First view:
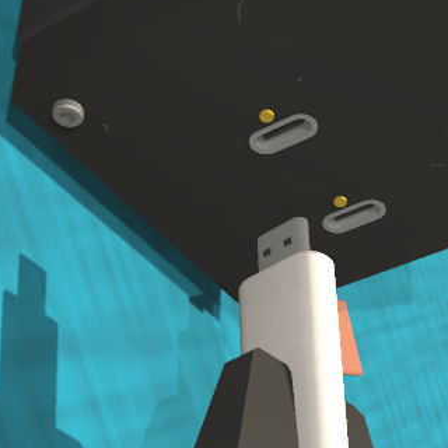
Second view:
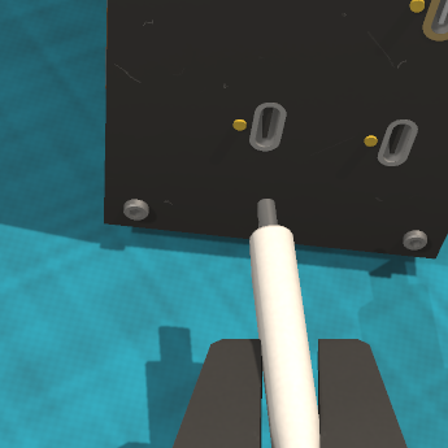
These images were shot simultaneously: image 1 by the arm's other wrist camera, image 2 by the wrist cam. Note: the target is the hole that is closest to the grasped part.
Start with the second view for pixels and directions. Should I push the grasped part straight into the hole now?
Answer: Not yet. Tilt the grasped part's tail end 7° to the left, pivoting on its tip. Twist it 10° clockwise, as seen from its tail end. Then slide it straight in.
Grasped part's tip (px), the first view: x=282, y=229
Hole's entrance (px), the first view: x=283, y=134
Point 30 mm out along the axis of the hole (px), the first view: x=281, y=307
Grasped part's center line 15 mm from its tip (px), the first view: x=288, y=327
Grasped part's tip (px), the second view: x=266, y=215
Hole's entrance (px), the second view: x=267, y=127
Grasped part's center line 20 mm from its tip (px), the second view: x=281, y=330
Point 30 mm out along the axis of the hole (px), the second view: x=265, y=286
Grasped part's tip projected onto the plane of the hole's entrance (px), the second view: x=267, y=127
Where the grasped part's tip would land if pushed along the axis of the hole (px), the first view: x=283, y=134
